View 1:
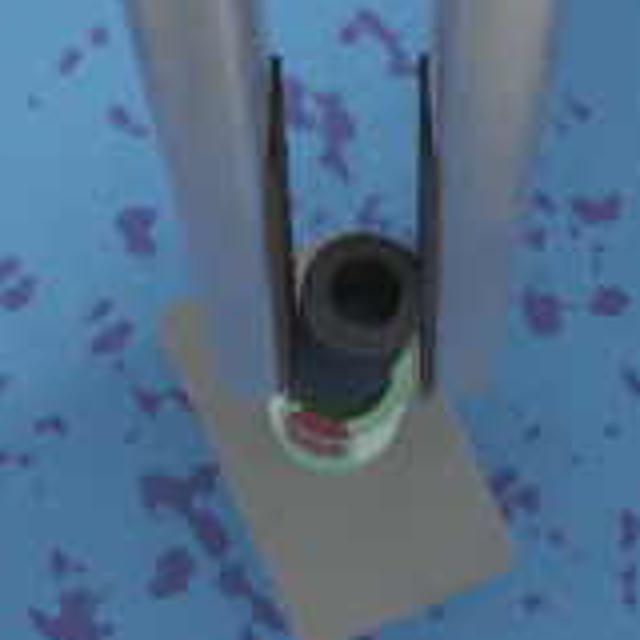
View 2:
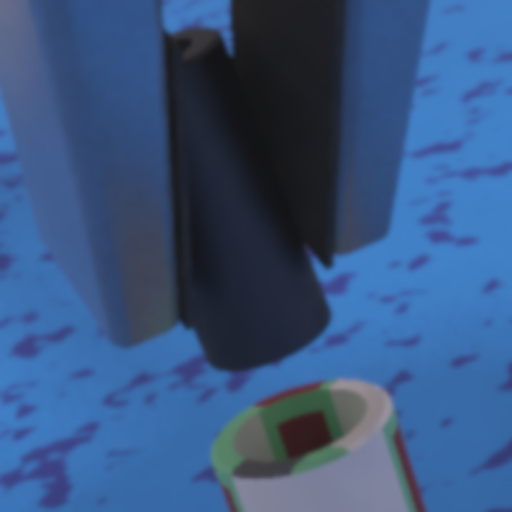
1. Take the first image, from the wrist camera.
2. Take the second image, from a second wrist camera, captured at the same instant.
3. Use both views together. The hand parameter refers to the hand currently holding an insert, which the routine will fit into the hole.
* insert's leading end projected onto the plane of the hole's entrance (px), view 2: (298, 424)
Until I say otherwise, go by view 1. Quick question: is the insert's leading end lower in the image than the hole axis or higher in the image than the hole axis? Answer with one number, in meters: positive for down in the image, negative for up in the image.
0.0000
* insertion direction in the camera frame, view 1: [-0.05, 0.19, 0.98]
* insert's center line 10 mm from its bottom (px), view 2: (222, 223)
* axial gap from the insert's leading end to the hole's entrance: 0.0080 m
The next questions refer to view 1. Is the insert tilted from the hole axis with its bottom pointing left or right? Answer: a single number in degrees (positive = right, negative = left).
-4
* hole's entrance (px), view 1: (339, 367)
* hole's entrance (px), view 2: (299, 424)
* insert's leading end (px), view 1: (341, 351)
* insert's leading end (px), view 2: (268, 335)
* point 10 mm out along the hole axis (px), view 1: (341, 347)
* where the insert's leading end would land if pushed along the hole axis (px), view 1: (339, 367)
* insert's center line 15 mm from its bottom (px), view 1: (355, 317)
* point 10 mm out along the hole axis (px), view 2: (261, 312)
